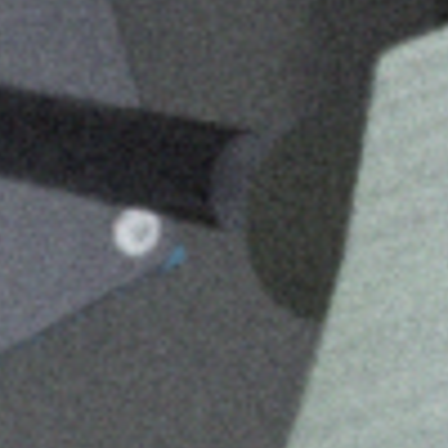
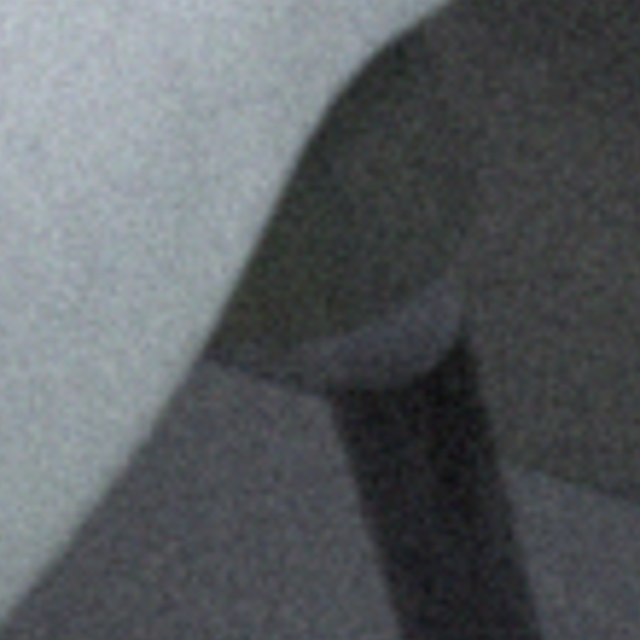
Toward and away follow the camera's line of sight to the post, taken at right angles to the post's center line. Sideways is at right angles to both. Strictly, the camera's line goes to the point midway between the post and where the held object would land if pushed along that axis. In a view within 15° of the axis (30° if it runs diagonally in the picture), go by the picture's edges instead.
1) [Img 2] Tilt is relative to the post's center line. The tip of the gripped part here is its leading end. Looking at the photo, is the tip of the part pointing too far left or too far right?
It's pointing too far right.

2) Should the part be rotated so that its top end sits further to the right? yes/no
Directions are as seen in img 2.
yes

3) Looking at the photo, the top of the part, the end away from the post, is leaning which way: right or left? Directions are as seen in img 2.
left

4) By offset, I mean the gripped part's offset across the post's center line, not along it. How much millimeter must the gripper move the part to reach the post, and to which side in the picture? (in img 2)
1 mm to the right

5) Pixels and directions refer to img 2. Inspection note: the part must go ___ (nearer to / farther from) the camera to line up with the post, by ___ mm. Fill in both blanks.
Farther from, 1 mm

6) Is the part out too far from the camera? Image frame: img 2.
No

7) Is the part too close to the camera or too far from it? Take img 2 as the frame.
Too close

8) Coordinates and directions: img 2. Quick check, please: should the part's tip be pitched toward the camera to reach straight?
No

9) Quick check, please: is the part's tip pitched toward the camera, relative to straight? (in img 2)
Yes

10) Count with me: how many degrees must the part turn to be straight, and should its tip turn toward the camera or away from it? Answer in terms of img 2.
3.2 degrees, away from the camera.
